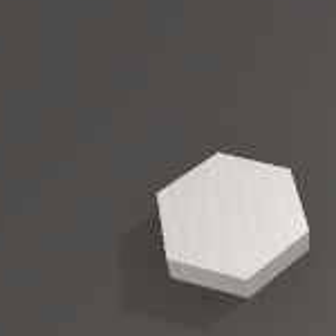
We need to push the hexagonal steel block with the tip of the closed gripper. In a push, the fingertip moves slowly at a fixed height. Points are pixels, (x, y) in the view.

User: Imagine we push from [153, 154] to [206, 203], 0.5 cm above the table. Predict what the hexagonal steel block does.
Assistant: It slides along with almost no turn.
